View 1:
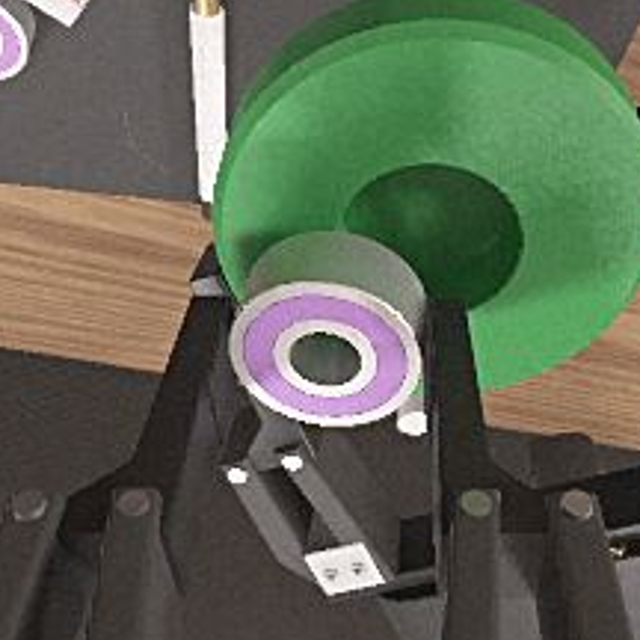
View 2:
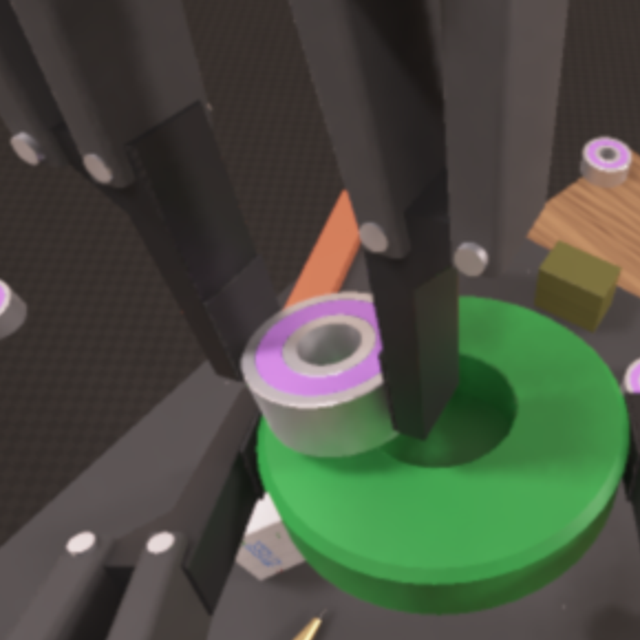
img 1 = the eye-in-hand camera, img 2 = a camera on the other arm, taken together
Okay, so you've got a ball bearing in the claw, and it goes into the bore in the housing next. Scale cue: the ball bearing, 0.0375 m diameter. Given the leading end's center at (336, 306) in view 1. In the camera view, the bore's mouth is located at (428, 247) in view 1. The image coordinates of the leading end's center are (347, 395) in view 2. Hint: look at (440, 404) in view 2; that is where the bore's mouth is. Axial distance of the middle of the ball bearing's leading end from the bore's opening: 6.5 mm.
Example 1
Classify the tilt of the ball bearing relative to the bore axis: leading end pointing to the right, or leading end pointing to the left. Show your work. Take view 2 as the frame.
Leading end at (347, 395)
10 mm back along its center line: (336, 364)
If it were straight, that would be at (339, 365)
The difference has a component of 2.7 px to the left
At about 4.57 px/mm, that's 2.7 / 4.57 = 0.6 mm
Its back end leans asin(0.6 / 10) = 3° that way, so its leading end points to the right
So: right
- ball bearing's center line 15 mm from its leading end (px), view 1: (326, 355)
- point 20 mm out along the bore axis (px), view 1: (431, 310)
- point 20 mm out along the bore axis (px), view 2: (434, 346)
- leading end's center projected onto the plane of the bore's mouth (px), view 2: (352, 413)
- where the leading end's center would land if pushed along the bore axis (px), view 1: (338, 287)

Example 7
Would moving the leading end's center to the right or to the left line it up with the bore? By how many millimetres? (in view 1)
right, 18.5 mm

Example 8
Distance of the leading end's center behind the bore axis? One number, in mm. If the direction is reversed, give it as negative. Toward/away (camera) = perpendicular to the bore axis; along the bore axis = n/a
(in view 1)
10.9
